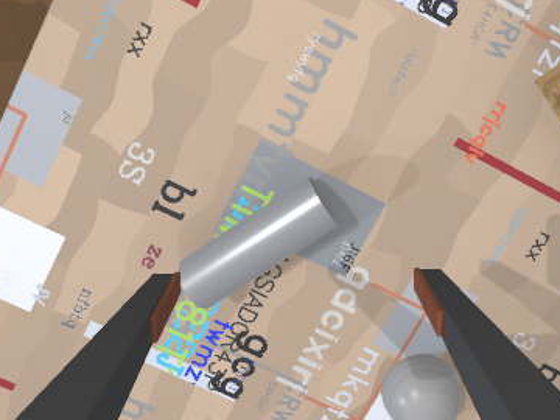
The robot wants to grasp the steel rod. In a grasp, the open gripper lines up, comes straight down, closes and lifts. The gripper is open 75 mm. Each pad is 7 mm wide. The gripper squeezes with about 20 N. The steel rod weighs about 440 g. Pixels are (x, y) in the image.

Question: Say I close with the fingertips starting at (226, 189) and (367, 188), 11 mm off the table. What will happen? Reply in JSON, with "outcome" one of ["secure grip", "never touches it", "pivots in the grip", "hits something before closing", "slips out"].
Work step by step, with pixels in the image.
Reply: Way in: clear.
The fingers overlap it by 19 mm from their tips.
They meet a corner or a slope.
That's too steep for friction to hold.
Answer: {"outcome": "slips out"}
